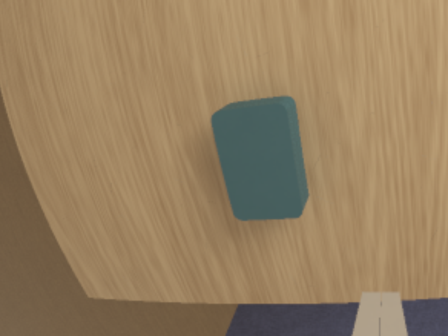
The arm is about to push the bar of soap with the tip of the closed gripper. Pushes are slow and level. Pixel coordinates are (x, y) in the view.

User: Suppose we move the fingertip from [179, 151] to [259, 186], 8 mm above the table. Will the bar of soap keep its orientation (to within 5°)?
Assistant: No.
